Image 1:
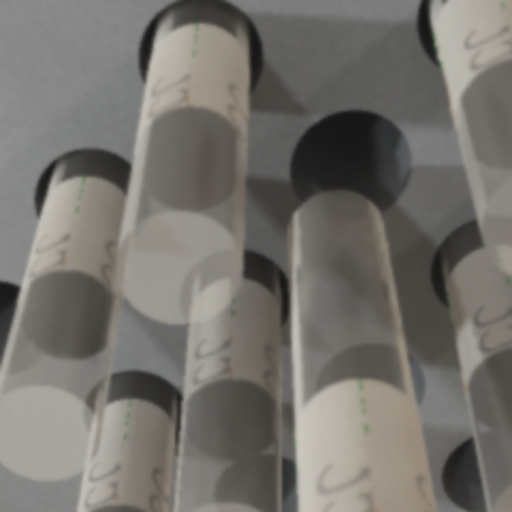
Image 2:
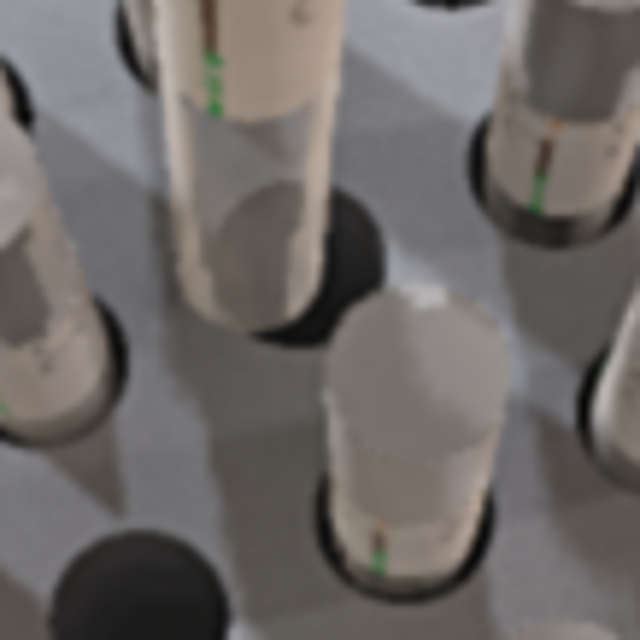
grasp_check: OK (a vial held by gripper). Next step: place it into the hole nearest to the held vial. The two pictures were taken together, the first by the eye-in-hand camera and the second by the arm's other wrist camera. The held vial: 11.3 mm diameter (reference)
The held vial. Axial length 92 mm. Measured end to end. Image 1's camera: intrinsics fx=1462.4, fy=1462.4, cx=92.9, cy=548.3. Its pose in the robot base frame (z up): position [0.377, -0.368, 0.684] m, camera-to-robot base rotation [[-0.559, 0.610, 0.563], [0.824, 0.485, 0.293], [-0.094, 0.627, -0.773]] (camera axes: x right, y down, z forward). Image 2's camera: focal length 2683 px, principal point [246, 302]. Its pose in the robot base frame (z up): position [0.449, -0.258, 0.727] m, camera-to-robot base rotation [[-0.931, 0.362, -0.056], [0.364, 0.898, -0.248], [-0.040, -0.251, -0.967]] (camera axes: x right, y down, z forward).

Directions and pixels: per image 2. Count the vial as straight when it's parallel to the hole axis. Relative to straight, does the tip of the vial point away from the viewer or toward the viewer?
toward

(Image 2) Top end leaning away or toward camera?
away

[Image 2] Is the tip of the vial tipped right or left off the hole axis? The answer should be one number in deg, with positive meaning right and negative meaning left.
-3

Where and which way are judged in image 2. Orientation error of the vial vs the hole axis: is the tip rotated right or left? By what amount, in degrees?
3° left

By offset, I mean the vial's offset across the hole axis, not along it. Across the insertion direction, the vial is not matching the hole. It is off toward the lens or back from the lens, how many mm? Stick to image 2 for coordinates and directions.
Toward the lens, 2.2 mm.

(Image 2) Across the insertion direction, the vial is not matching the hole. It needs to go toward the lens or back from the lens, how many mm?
Back from the lens, 2.2 mm.

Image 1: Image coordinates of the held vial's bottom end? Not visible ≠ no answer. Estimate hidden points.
[335, 232]

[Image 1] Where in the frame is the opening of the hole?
[350, 168]

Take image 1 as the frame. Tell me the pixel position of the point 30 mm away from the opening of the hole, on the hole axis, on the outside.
[362, 290]

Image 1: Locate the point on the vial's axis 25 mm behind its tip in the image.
[346, 329]

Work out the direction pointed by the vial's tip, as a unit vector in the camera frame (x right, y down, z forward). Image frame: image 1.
[0.09, -0.58, 0.81]

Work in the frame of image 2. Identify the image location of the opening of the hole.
[299, 263]

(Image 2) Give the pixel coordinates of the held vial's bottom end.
[248, 266]

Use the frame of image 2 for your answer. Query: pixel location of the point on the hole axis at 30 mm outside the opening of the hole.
[290, 152]

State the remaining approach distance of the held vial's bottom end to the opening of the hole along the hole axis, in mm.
8.6 mm

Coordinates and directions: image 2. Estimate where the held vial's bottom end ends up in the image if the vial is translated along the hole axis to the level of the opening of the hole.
[253, 294]

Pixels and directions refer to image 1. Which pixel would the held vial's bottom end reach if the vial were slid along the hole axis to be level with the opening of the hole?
[333, 200]

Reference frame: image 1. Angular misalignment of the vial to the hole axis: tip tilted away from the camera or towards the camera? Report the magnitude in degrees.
4° away

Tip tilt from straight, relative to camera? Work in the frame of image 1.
4° away from the camera.
